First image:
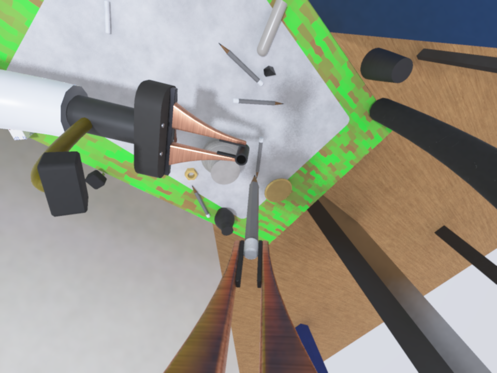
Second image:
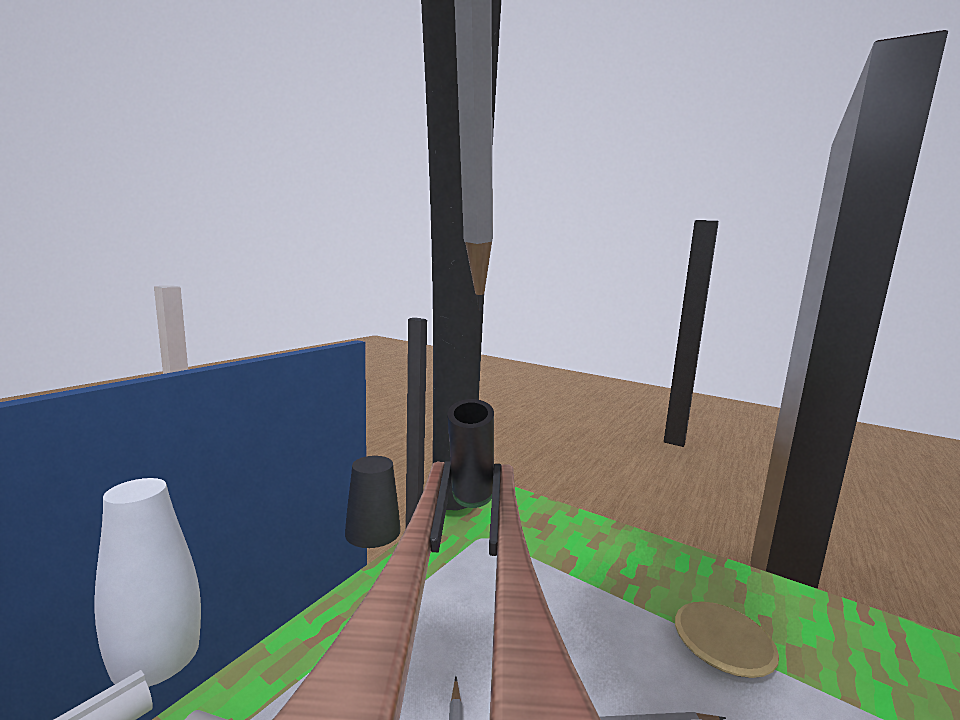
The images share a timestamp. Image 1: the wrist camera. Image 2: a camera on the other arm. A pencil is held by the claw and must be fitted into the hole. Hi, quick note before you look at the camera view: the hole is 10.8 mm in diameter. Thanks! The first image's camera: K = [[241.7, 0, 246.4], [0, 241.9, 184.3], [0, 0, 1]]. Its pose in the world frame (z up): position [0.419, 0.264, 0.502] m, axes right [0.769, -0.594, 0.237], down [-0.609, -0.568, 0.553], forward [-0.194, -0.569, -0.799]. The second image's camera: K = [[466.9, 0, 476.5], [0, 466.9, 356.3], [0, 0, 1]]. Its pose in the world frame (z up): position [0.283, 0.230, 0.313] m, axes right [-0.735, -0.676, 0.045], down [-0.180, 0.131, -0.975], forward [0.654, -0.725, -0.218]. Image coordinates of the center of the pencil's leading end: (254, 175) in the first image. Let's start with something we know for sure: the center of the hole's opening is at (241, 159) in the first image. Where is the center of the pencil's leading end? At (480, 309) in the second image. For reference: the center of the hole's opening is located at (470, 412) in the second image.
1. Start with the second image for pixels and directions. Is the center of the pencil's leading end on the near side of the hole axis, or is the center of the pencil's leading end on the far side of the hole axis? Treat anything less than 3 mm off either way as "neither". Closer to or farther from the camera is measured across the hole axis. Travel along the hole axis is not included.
Far side

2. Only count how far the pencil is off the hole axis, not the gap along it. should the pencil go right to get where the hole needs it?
no

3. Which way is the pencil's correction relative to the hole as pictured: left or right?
Left

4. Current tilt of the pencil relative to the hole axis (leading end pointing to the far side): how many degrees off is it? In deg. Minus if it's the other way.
-1

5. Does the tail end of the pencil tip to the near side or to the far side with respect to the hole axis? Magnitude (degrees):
1° to the far side
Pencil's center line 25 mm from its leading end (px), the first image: (254, 186)
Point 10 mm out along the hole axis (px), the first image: (240, 163)
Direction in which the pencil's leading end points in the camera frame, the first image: [0.05, -0.47, 0.88]
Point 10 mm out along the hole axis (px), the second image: (470, 386)
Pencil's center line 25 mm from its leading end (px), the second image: (478, 230)
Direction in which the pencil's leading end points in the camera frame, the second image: [0.02, 0.87, 0.50]
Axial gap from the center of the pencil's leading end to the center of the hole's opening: 27.5 mm
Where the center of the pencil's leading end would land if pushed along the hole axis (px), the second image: (481, 381)
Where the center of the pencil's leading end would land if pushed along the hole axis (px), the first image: (255, 164)

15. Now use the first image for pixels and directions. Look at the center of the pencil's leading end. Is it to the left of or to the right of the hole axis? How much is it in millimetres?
17.4 mm right

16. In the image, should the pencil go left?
Yes

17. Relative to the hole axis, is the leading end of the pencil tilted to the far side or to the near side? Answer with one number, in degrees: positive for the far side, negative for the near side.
0

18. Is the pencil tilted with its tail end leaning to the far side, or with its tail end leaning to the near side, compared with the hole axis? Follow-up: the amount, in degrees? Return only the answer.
0°

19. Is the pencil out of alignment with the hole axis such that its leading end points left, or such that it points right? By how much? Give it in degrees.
1° left
